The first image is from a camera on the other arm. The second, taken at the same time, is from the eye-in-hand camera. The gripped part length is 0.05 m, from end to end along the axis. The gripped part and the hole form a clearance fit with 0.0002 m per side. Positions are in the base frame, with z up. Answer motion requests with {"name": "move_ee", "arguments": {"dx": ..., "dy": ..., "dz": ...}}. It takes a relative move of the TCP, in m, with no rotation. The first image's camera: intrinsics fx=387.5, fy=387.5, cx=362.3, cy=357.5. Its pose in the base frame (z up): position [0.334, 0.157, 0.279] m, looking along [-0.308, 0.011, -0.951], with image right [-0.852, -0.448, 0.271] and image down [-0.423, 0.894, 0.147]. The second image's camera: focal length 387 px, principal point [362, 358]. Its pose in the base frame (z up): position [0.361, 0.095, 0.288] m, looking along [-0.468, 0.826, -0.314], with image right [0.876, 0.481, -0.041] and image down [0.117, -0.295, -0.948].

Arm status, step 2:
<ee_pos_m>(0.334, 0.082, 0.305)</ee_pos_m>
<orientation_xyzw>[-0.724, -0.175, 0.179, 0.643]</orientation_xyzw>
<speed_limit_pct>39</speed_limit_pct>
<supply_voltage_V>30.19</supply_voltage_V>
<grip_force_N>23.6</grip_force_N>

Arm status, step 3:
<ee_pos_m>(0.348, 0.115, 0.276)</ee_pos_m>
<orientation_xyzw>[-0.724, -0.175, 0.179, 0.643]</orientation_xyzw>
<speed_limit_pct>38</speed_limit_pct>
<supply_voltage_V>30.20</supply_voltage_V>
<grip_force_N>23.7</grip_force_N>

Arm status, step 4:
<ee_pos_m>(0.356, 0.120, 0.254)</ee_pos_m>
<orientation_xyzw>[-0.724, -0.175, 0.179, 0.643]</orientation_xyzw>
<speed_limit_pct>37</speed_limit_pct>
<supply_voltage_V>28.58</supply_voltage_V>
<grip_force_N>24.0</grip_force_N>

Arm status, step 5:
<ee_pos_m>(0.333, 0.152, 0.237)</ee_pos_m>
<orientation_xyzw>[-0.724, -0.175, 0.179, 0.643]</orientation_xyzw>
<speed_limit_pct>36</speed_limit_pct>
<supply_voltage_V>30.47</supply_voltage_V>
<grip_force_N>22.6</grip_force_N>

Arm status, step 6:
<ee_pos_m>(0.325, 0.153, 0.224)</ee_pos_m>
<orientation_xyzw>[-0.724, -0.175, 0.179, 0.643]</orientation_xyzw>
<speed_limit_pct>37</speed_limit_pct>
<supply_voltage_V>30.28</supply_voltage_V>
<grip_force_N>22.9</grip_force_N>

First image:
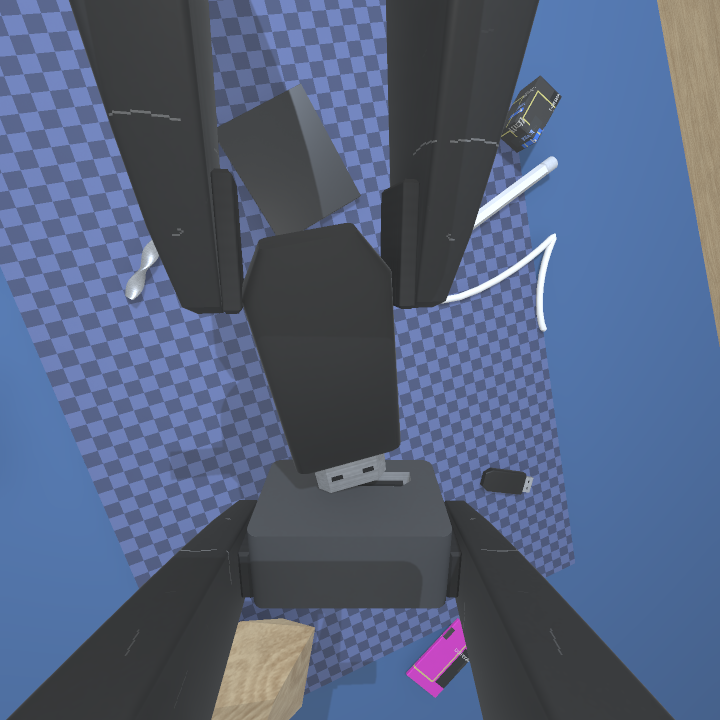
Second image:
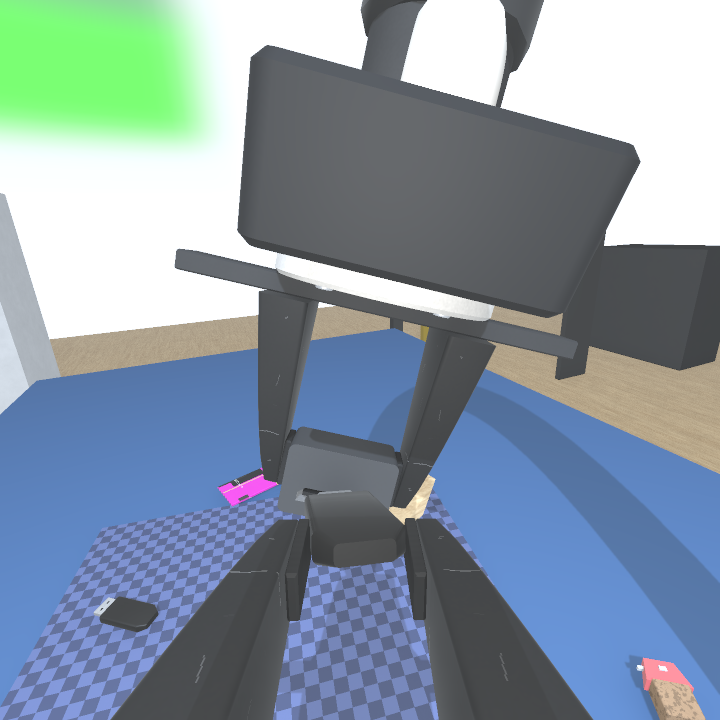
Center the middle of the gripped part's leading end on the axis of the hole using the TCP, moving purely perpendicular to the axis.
{"name": "move_ee", "arguments": {"dx": -0.005, "dy": -0.003, "dz": -0.001}}
